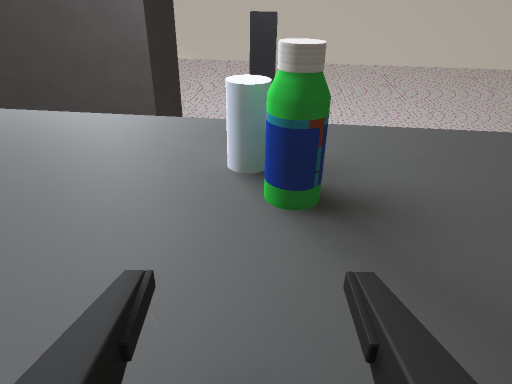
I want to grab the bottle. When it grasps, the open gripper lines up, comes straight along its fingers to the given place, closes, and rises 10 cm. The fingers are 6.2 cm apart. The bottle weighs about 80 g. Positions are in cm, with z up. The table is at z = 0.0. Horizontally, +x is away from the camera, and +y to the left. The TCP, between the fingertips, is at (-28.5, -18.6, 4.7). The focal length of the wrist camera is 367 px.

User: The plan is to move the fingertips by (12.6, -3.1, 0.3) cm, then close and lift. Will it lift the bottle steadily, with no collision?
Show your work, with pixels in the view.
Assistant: Open fingertips: (253, 135) and (352, 137)
Their height above the table: 5.0 cm
Way in: clear.
The fingers overlap it by 0.7 cm from their tips.
They only catch its edge, so the first finger pushes it aside.
Answer: No

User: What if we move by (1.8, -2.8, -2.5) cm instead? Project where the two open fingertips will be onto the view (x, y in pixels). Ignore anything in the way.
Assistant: (243, 294) and (396, 295)

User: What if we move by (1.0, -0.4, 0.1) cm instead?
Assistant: (171, 255) and (348, 256)

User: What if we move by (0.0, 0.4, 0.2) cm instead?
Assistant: (142, 272) and (333, 274)

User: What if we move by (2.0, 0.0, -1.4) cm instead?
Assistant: (171, 268) and (328, 270)

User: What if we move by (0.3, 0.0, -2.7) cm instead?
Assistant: (165, 329) and (333, 330)

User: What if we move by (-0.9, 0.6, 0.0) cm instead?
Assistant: (127, 297) and (330, 298)

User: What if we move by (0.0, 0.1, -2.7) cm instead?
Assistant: (160, 334) and (332, 335)
